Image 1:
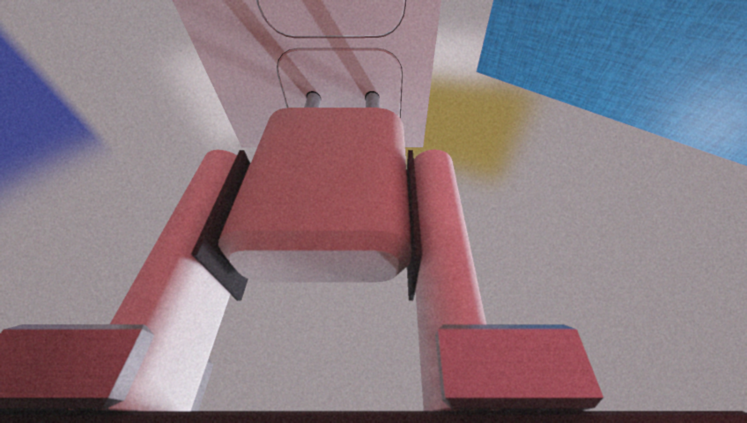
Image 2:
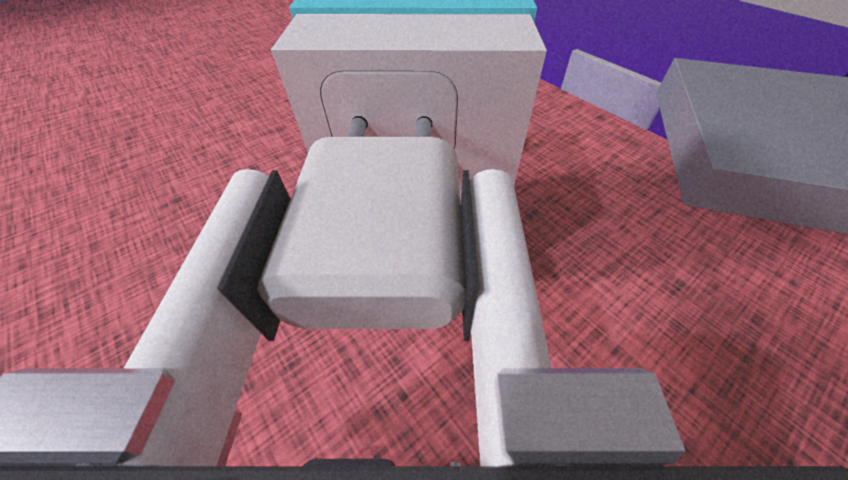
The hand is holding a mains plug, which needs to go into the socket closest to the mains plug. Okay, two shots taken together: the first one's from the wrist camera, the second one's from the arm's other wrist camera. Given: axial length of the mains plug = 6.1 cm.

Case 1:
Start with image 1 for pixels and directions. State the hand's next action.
It's lined up and straight, so guide it straight in.

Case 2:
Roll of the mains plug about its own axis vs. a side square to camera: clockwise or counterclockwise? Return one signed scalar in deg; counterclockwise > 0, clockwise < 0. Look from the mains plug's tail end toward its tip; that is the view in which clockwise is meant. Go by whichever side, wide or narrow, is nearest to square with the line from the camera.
14
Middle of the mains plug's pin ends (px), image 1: (343, 98)
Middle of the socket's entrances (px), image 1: (342, 97)
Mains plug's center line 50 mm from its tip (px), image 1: (323, 222)
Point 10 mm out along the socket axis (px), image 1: (340, 115)
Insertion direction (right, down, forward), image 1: [-0.01, -0.78, 0.63]
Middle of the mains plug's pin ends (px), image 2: (391, 123)
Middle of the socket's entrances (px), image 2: (392, 123)
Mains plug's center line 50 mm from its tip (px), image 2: (370, 264)
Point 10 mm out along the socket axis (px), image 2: (389, 143)
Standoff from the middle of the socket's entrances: 0.2 mm
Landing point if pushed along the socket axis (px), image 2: (391, 123)
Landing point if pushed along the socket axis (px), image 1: (343, 97)
